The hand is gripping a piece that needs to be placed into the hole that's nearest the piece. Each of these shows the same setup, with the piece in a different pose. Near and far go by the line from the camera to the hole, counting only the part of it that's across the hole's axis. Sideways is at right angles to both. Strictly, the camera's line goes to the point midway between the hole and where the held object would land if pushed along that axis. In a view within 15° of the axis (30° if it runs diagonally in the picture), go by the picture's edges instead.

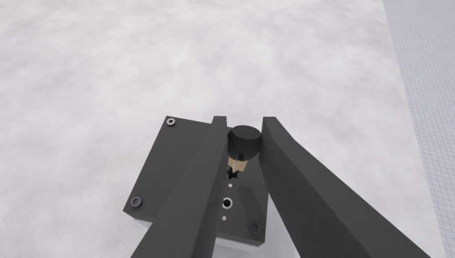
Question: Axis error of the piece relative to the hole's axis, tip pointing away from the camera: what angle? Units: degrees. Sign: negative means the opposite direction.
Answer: +4.8
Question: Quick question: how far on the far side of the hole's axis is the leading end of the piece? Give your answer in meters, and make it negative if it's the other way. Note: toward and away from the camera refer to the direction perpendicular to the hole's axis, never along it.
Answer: -0.0001
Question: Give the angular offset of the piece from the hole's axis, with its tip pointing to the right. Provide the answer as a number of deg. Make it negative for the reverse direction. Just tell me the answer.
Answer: -1.8
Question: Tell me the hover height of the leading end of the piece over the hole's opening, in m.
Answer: 0.0106 m

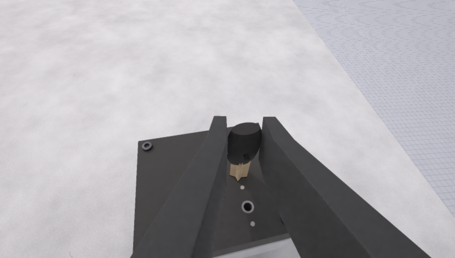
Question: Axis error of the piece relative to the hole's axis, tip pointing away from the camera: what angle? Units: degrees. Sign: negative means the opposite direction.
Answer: -0.2
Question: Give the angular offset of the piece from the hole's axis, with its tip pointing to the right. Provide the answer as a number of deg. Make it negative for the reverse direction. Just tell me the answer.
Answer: 0.0
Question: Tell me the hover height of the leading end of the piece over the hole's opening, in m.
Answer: 0.0002 m

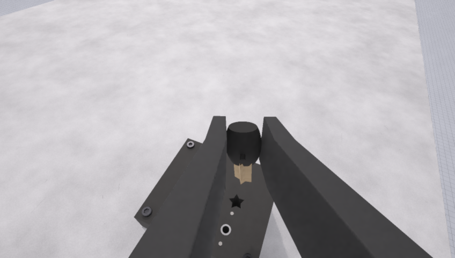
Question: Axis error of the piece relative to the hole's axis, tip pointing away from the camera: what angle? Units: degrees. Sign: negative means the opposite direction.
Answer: -0.7
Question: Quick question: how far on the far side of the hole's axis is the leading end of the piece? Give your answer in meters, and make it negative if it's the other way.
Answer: +0.0020
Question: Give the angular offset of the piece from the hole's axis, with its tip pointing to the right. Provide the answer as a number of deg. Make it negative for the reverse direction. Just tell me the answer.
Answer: +7.1
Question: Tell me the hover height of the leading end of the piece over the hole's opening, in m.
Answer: 0.0299 m

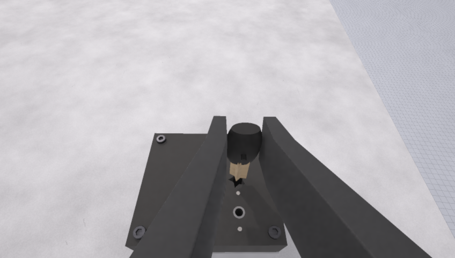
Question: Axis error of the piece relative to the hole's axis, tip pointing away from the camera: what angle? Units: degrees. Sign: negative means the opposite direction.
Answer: 0.0
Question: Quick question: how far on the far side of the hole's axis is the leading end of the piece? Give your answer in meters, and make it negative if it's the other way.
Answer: 0.0000
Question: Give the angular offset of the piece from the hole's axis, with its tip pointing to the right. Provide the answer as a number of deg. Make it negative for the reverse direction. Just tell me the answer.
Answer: 0.0
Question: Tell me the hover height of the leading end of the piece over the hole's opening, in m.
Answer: 0.0071 m

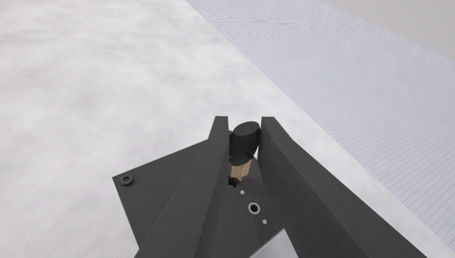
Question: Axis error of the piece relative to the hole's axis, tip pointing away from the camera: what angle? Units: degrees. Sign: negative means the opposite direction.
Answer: +8.5
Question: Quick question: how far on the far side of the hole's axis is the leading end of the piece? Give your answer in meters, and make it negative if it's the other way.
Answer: +0.0018
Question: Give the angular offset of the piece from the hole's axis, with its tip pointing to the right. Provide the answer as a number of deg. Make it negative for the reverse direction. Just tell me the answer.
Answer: +5.8
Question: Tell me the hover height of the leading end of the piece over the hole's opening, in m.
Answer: 0.0056 m
